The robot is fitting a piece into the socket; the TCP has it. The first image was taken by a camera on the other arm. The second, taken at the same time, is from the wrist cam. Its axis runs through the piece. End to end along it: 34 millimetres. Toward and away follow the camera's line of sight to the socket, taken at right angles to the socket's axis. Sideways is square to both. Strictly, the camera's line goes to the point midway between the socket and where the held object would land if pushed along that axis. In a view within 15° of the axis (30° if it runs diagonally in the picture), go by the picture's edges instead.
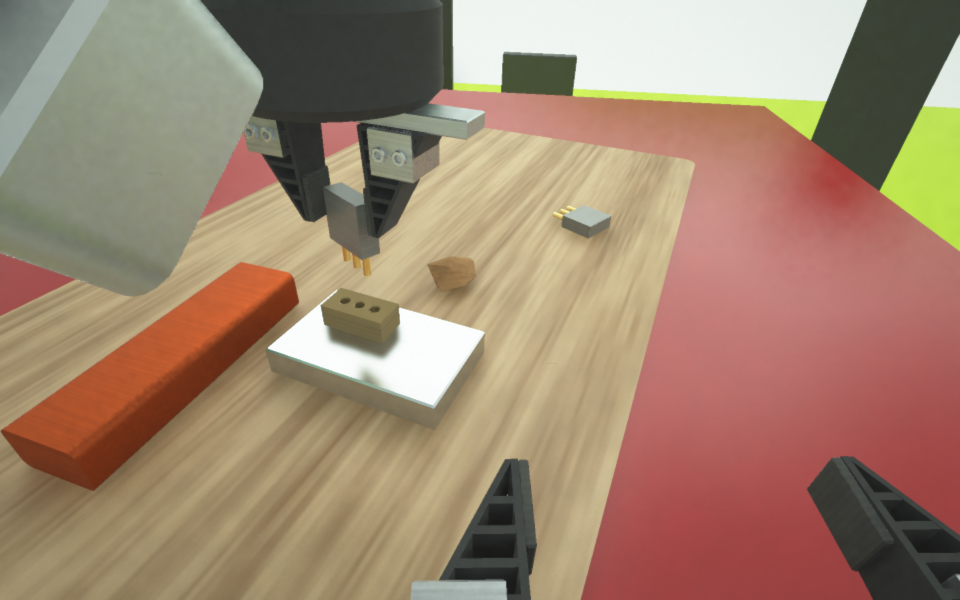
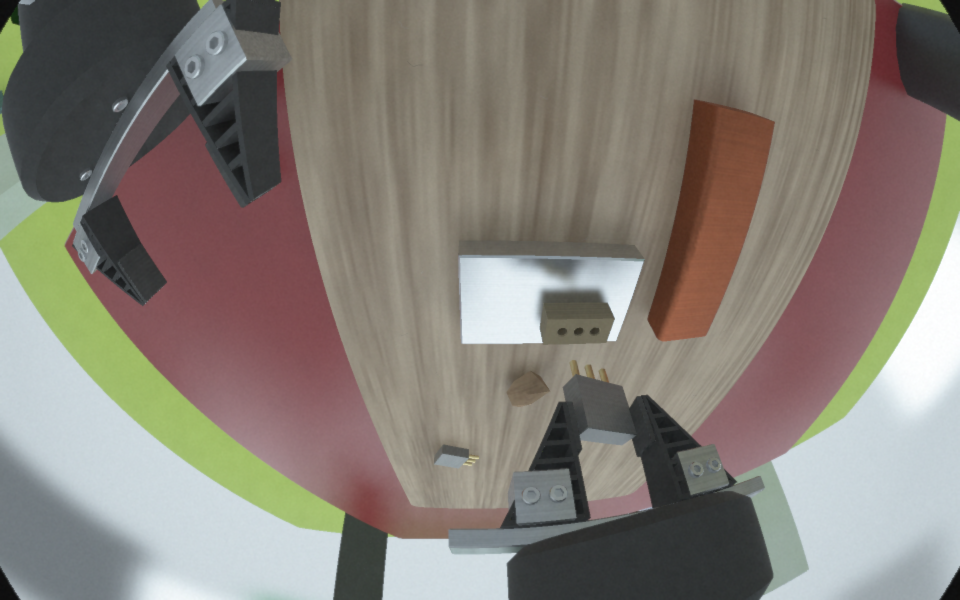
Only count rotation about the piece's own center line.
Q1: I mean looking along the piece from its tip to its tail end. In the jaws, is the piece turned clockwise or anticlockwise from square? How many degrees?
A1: Anticlockwise, 23 degrees

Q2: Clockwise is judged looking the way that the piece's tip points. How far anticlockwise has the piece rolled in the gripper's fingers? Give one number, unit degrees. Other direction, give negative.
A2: -23

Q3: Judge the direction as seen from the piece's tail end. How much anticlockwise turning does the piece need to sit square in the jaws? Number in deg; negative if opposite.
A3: 23

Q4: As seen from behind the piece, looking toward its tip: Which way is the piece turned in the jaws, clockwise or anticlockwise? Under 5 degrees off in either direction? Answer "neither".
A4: Clockwise

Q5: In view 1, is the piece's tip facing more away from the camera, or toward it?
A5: Away
